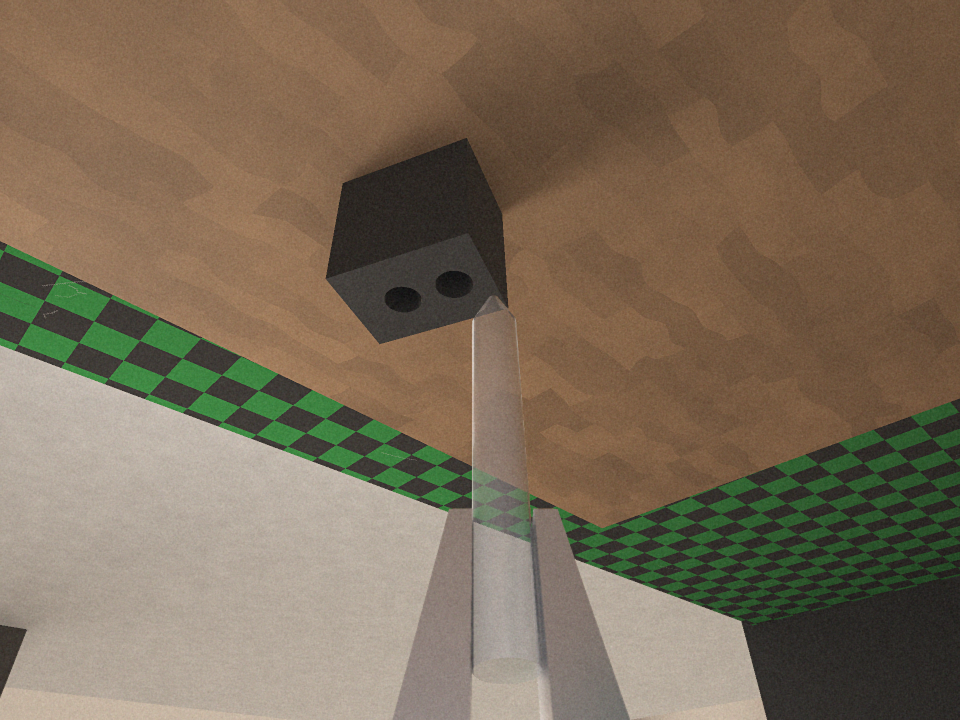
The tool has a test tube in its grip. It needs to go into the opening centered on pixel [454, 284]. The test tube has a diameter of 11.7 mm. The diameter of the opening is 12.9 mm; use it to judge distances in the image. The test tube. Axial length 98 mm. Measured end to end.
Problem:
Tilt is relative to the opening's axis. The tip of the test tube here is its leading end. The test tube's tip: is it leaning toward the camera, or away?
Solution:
away
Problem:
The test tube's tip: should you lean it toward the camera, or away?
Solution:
toward
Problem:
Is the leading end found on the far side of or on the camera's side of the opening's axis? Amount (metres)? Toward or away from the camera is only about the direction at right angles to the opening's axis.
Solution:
0.025 m to the camera's side
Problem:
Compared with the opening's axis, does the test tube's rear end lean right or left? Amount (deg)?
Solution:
1 degree left
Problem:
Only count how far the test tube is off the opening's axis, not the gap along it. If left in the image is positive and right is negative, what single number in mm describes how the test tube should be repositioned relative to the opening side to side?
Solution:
+12 mm
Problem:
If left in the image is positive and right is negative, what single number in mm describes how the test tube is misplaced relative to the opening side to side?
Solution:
-12 mm
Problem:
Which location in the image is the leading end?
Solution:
x=493, y=299
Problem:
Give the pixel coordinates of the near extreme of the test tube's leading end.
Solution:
x=493, y=295
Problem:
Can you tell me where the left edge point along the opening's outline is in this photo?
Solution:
x=435, y=284
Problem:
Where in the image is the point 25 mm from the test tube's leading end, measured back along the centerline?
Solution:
x=495, y=362
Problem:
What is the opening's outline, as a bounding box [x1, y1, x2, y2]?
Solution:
[435, 270, 473, 297]
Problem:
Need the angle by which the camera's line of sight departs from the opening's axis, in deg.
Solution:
45
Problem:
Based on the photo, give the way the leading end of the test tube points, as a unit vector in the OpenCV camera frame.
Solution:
[-0.01, -0.70, 0.72]
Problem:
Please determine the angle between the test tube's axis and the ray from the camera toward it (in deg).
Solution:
39
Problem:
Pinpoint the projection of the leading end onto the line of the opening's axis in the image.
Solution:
x=453, y=355
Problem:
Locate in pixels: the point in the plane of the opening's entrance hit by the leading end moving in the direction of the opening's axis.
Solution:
x=489, y=226
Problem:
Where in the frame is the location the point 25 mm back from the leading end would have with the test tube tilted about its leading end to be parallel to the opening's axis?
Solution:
x=496, y=371
